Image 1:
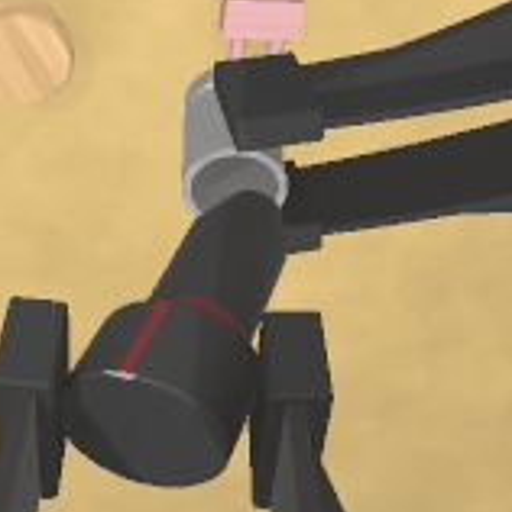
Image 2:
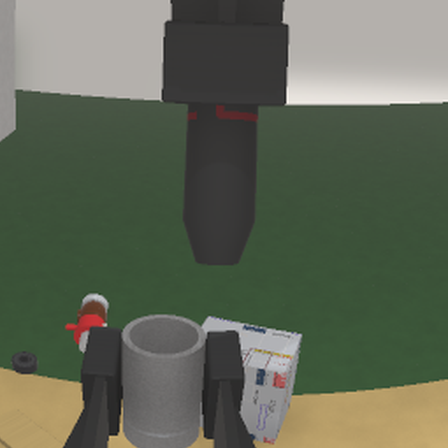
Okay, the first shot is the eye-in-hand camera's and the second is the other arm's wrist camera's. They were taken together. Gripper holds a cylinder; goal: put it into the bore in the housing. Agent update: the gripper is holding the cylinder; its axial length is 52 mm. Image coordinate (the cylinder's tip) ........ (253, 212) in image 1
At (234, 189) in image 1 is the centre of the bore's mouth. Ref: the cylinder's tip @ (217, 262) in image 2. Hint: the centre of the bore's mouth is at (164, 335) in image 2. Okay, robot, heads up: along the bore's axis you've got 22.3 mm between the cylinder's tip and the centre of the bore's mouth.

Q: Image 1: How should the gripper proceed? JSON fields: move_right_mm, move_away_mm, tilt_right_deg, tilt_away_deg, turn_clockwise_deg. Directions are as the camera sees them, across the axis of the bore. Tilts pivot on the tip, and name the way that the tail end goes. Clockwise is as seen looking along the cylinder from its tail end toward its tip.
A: {"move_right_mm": -2.9, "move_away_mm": 11.0, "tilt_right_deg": 17, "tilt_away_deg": 1, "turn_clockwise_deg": 0}
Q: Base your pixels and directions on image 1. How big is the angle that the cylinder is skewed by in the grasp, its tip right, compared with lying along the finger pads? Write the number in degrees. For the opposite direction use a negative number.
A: 17
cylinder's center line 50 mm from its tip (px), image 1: (146, 422)
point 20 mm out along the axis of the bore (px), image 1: (237, 254)
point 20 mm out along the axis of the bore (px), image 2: (166, 265)
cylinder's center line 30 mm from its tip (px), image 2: (222, 131)
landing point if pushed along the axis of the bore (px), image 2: (212, 341)
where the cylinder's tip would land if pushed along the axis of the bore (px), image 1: (247, 142)
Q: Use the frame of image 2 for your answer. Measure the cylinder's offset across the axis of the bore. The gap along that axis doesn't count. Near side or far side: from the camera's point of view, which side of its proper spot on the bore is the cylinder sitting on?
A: Near side
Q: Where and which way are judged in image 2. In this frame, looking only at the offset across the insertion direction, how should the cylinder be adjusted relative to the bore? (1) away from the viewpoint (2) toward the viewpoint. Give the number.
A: 1
